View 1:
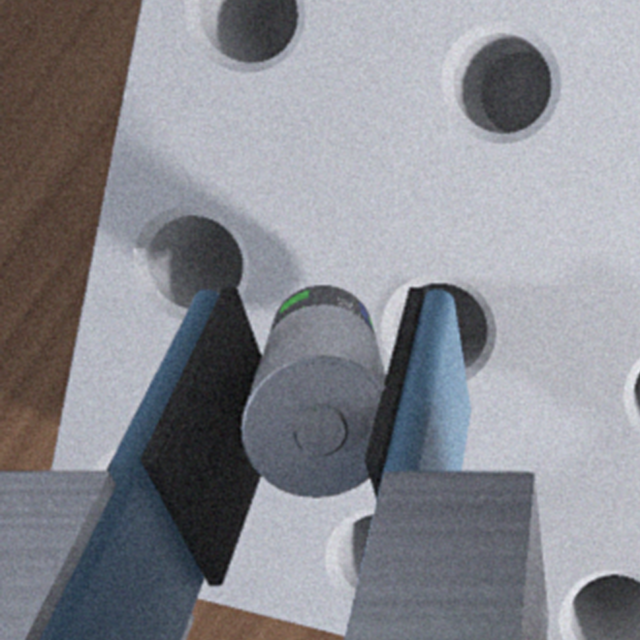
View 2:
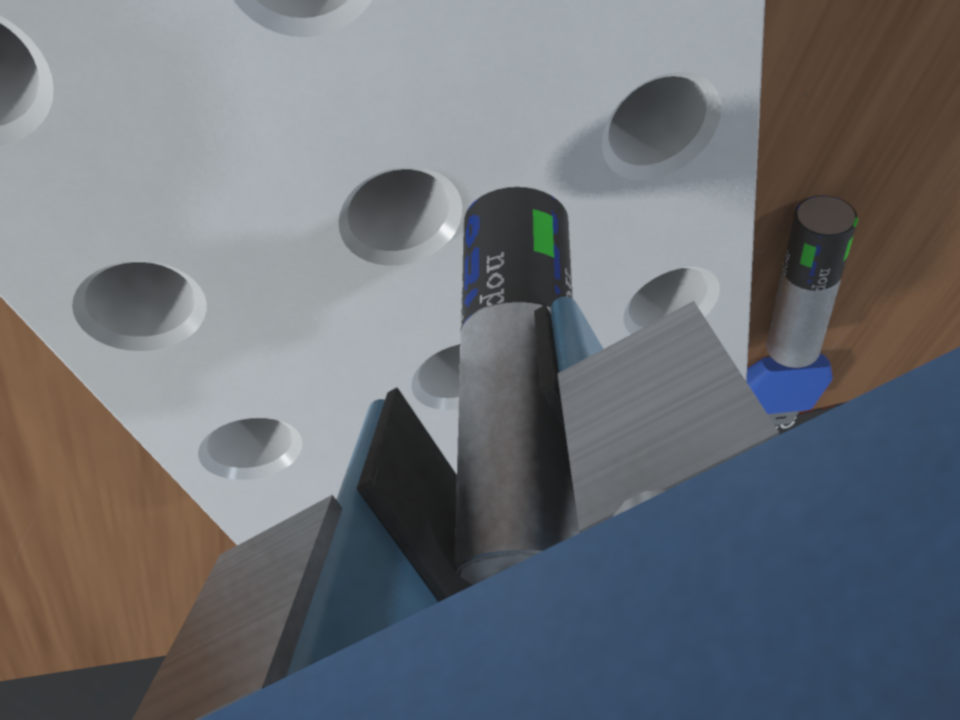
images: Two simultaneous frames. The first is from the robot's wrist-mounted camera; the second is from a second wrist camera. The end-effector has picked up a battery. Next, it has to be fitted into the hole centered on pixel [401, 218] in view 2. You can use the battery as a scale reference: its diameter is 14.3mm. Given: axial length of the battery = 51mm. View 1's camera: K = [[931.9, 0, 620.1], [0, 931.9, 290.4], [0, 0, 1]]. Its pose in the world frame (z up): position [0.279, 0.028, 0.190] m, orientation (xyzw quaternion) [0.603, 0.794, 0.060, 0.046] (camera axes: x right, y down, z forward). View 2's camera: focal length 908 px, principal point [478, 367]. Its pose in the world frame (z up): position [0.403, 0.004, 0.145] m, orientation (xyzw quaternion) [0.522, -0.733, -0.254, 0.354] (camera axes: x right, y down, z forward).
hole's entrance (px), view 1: [438, 331]
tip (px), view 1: [322, 332]
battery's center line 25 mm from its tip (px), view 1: [322, 370]
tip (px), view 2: [516, 221]
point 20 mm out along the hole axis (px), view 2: [431, 315]
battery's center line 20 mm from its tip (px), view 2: [517, 343]
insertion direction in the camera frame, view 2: [-0.25, -0.74, 0.62]
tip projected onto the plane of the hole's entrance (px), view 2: [495, 173]
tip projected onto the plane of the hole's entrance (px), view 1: [343, 319]
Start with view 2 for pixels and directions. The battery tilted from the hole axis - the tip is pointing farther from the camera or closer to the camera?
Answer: closer
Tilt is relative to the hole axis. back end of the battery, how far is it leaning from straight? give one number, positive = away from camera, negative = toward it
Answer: +4°
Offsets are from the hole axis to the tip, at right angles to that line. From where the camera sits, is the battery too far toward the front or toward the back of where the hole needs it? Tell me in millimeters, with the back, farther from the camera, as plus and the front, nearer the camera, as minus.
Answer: -1.5 mm
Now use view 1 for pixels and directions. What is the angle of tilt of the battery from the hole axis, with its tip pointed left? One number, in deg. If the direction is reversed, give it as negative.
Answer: 17
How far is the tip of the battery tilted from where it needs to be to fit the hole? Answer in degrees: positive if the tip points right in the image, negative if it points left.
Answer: -17°
